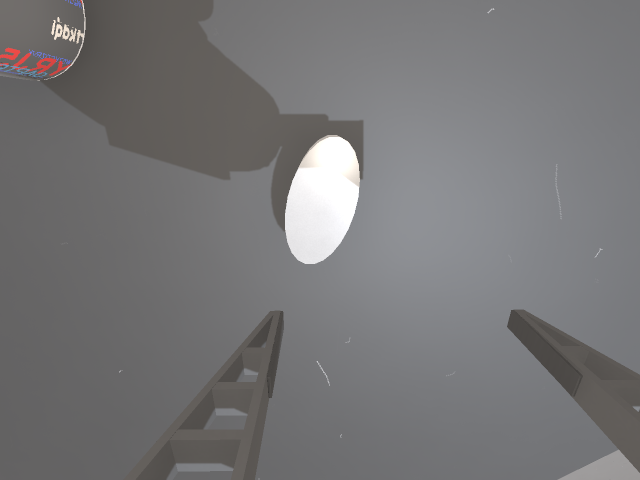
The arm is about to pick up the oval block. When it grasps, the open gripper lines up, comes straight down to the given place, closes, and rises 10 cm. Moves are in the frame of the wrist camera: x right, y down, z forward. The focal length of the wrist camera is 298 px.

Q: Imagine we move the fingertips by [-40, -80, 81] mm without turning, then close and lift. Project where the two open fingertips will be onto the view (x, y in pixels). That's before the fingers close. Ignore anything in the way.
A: [232, 150] and [356, 150]

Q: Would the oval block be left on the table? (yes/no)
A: yes

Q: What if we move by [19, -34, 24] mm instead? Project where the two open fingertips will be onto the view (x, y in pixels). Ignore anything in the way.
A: [336, 221] and [516, 220]

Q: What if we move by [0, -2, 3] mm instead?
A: [284, 310] and [503, 309]

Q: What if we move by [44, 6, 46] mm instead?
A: [386, 306] and [539, 305]

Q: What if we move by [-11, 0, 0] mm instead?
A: [250, 319] and [475, 318]

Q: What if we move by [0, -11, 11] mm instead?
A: [287, 281] and [489, 280]

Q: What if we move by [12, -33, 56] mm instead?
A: [319, 226] and [462, 225]
